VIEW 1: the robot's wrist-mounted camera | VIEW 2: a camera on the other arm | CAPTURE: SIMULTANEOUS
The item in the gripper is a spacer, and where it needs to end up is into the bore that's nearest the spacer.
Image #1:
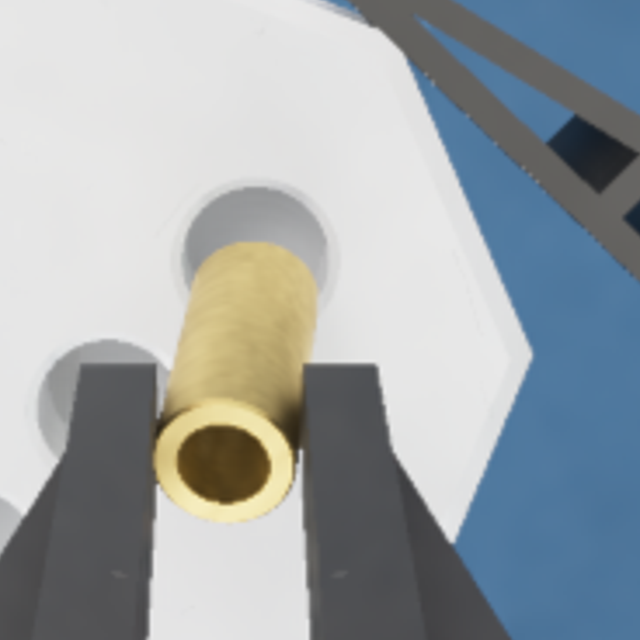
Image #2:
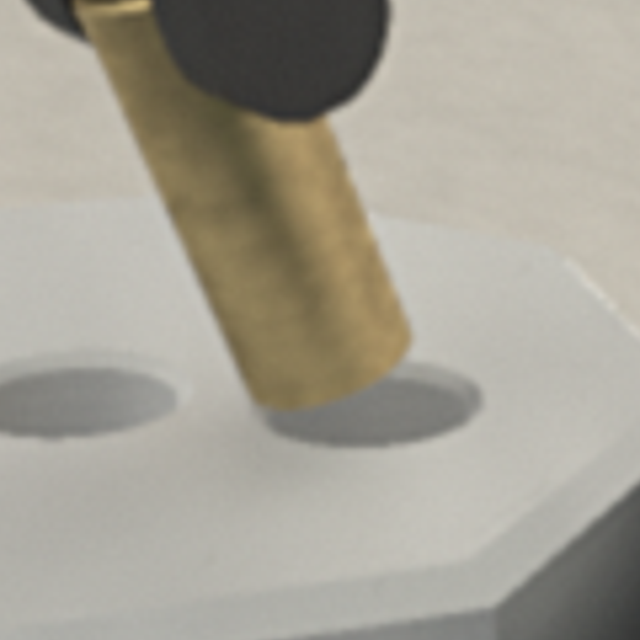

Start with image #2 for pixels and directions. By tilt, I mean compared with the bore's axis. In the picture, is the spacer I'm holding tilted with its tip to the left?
No
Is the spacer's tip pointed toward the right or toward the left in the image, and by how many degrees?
Toward the right, 18°
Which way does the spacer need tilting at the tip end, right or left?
Left
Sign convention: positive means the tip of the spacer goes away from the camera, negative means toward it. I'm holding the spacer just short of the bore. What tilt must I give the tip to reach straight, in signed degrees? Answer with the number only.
-5
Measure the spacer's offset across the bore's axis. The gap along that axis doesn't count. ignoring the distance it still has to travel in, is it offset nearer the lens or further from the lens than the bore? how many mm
nearer the lens, 1.2 mm
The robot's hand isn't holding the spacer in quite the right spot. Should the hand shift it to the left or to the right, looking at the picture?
It should shift it to the right.
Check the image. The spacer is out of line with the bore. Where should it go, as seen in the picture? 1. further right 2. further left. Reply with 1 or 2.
1
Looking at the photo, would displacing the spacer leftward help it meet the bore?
No
